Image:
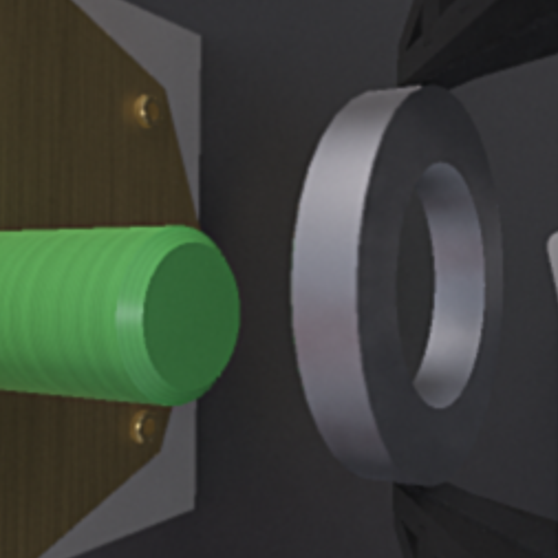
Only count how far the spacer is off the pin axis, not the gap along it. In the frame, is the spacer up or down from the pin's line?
It's up from the line in the frame.
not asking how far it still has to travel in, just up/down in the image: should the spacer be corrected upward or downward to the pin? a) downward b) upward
a
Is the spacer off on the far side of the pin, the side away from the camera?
Yes
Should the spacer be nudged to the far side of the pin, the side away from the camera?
No
